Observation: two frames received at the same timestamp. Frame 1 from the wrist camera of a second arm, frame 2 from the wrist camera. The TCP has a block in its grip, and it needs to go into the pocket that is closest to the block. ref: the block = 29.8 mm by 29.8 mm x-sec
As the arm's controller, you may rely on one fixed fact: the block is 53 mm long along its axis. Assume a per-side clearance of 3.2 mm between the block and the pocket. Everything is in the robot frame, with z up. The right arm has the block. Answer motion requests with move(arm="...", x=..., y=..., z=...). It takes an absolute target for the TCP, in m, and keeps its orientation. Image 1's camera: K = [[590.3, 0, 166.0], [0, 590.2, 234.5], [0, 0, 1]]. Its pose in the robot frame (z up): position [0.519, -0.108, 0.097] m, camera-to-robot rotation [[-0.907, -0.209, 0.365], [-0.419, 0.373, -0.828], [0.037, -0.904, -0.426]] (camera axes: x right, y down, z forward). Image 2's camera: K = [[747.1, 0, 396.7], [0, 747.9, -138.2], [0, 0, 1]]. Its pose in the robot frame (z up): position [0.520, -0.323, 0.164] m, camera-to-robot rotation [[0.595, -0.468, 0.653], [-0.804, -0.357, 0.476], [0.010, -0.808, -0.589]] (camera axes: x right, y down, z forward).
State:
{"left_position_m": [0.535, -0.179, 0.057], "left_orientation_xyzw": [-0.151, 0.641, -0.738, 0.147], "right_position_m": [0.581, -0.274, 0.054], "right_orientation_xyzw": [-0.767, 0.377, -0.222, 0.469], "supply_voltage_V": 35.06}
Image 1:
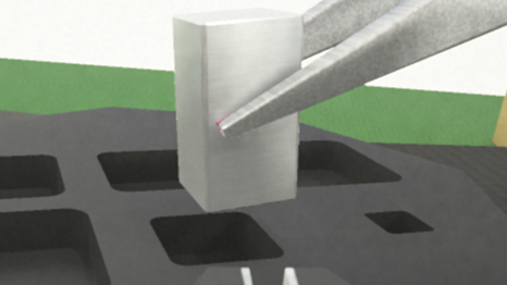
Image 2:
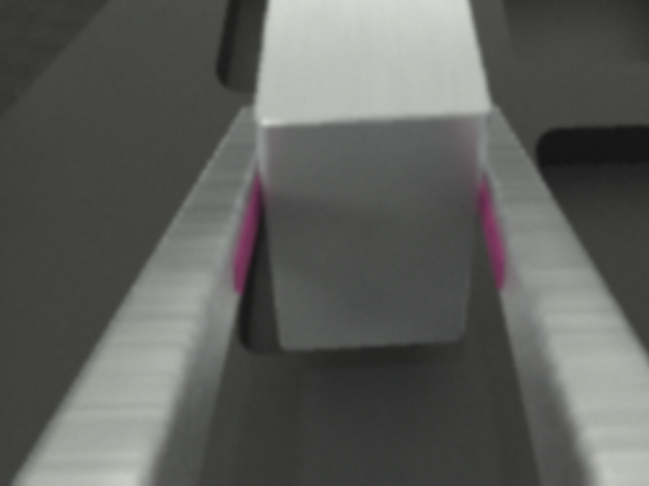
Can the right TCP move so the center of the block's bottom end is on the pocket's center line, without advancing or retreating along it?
move(arm="right", x=0.584, y=-0.264, z=0.054)
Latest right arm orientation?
[-0.767, 0.377, -0.222, 0.469]
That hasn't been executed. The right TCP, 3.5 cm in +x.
move(arm="right", x=0.616, y=-0.274, z=0.054)
